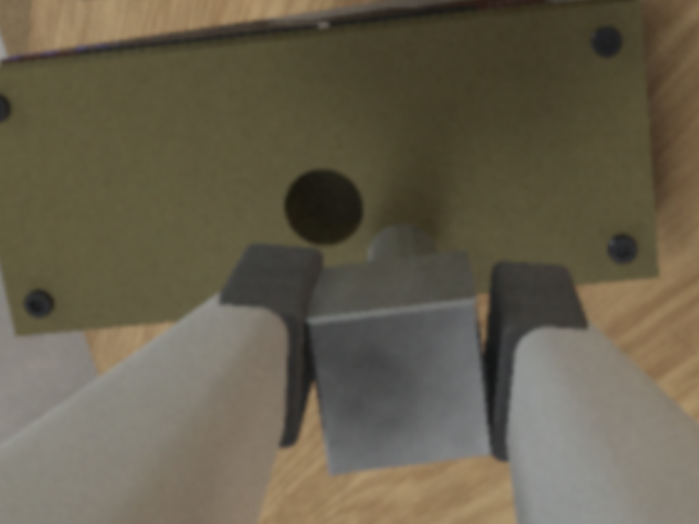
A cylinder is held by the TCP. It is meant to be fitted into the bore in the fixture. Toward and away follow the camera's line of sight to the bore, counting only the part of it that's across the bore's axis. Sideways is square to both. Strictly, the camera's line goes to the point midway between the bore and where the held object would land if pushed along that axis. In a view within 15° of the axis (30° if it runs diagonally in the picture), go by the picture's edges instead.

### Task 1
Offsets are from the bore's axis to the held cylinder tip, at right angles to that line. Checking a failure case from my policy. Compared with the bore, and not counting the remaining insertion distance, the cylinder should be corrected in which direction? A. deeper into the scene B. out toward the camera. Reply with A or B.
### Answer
B
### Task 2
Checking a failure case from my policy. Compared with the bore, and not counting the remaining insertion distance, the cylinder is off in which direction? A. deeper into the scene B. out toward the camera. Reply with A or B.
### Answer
A
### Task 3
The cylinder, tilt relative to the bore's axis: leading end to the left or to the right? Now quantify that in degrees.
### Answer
Left, 4°
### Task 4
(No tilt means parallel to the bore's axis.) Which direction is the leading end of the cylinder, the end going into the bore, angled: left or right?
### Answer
left
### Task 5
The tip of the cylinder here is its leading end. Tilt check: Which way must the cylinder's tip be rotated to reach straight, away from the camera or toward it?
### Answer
The tip must be rotated 3° toward the camera.
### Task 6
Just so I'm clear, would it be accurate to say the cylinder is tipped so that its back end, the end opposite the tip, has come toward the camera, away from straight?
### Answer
Yes
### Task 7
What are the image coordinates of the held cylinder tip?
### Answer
x=402, y=258
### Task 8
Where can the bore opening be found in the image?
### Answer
x=323, y=207
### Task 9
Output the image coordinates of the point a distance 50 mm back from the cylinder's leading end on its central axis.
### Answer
x=401, y=385
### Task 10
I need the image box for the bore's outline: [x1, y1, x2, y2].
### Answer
[284, 168, 363, 246]
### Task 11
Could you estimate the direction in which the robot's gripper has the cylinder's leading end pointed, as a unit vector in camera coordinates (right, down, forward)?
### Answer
[-0.04, -0.24, 0.97]
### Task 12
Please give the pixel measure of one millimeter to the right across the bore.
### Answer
6.4
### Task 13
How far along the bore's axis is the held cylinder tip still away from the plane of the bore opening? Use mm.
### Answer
3.9 mm
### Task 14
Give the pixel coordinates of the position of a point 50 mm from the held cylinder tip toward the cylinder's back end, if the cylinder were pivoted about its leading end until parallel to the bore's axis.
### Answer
x=360, y=394
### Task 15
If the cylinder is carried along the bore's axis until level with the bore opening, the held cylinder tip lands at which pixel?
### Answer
x=405, y=250
